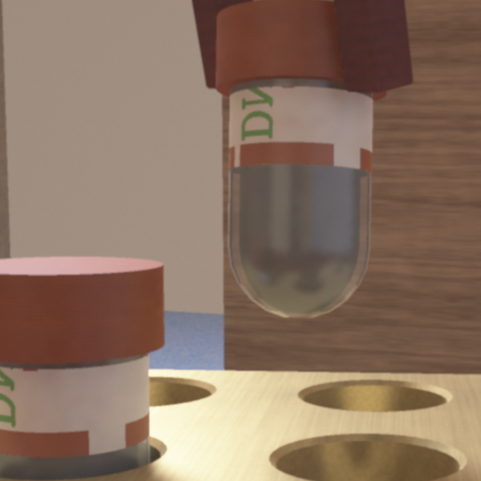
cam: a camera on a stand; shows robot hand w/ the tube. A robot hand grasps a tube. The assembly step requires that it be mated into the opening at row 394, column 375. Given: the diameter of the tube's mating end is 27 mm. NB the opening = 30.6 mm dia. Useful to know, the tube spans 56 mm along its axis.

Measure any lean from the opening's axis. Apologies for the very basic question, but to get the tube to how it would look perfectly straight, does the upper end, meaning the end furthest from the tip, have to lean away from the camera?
No
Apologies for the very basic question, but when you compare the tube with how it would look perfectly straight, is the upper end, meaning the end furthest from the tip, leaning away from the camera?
Yes
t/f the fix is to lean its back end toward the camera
true
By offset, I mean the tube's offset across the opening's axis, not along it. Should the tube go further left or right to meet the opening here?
right
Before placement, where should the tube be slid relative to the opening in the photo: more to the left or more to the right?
It should be slid more to the right.
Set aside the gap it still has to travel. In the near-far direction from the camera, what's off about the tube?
It's too near the camera.
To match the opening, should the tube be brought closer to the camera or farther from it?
Farther
